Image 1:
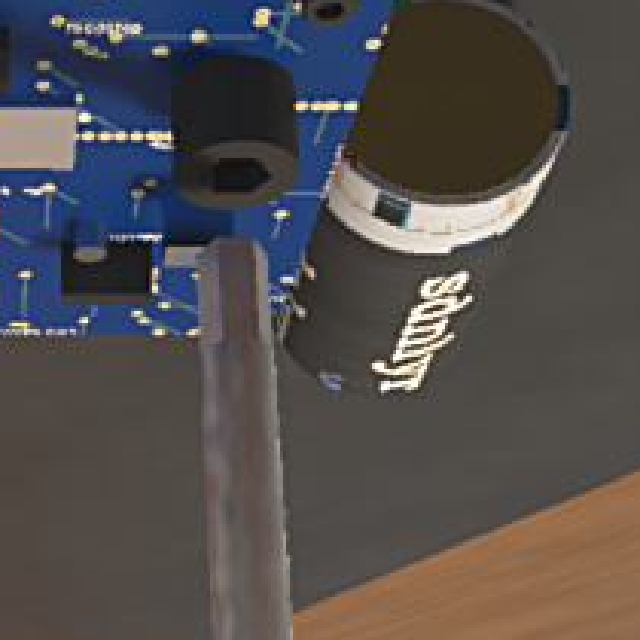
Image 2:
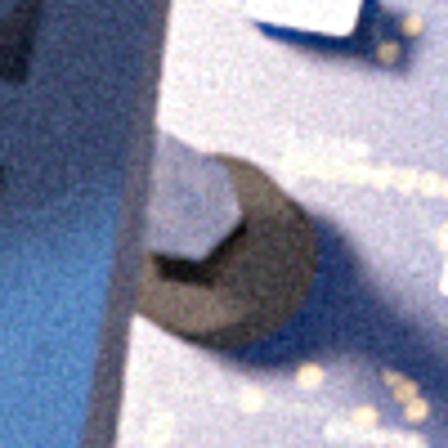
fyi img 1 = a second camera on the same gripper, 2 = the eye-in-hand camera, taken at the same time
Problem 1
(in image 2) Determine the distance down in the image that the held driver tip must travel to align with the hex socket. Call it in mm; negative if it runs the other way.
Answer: 1

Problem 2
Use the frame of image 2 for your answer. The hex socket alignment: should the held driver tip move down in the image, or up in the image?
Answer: down
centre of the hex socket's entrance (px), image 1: [235, 176]
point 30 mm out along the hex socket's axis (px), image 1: [250, 508]

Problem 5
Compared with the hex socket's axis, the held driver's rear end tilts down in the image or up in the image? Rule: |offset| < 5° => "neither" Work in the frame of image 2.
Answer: neither
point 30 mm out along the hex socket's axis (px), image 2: [72, 138]
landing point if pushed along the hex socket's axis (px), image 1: [228, 181]
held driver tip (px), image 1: [231, 251]

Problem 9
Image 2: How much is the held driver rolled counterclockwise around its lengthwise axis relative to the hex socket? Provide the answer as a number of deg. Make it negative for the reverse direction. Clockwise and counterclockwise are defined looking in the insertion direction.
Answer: 0

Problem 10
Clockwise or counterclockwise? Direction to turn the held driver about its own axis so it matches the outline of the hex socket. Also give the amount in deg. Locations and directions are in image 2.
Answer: 0°
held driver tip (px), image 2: [189, 208]
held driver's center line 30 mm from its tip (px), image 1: [249, 584]
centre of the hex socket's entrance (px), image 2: [199, 240]
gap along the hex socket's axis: 7 mm
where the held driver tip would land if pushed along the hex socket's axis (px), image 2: [213, 228]
